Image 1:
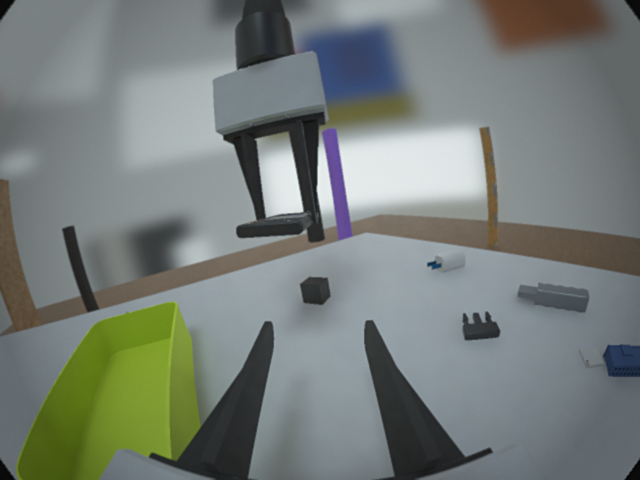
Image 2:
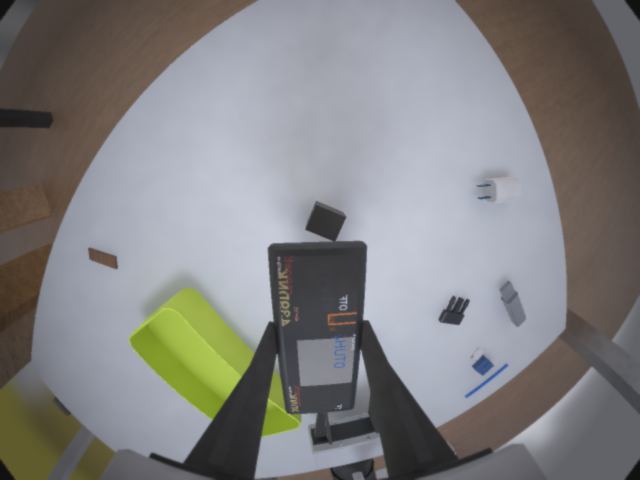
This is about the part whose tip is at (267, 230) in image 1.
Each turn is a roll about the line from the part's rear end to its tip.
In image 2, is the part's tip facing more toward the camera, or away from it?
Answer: away
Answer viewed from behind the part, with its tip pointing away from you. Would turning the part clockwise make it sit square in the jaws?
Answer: yes
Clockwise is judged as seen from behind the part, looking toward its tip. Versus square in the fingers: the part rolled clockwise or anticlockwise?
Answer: anticlockwise
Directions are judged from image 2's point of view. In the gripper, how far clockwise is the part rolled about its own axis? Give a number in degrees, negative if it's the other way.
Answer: -5
